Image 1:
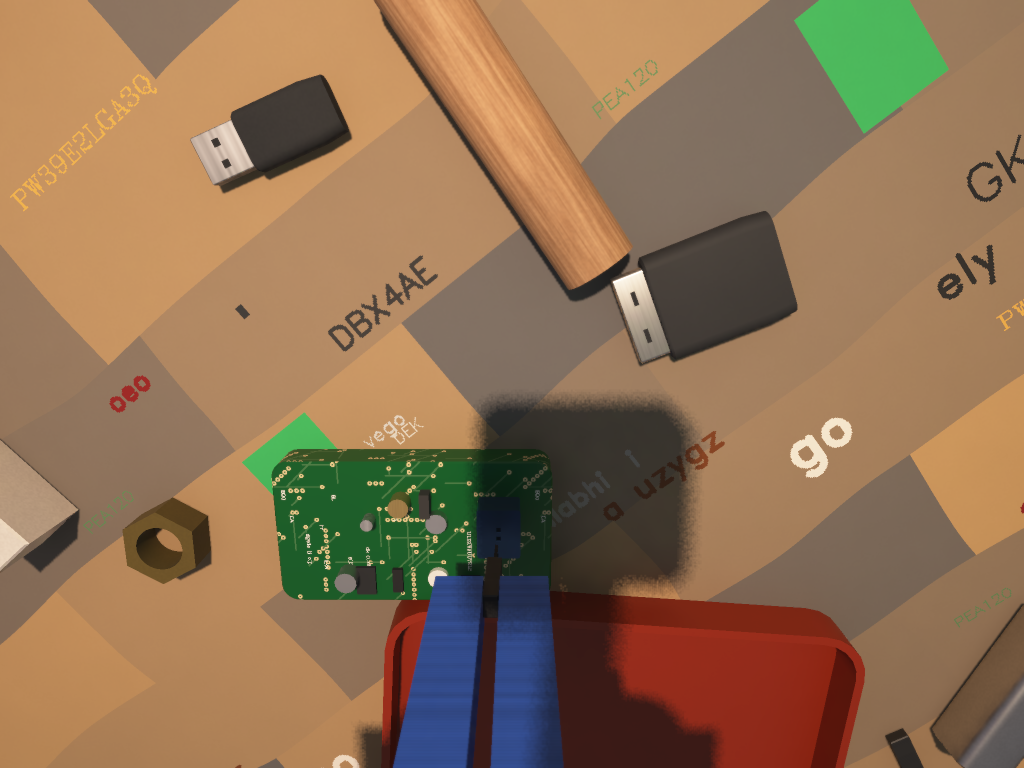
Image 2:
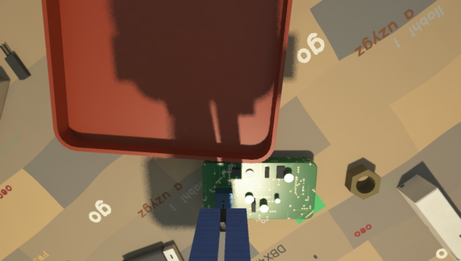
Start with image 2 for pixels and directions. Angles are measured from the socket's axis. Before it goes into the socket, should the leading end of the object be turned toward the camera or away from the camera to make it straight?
toward
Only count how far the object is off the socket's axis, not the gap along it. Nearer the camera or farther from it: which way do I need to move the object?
Farther from it.
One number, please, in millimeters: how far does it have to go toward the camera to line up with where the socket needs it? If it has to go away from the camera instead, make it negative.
-1.0 mm
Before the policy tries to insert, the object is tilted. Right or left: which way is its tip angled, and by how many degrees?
Left, 2 degrees
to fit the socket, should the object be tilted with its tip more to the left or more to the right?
right
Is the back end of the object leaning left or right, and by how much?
Right, 2°
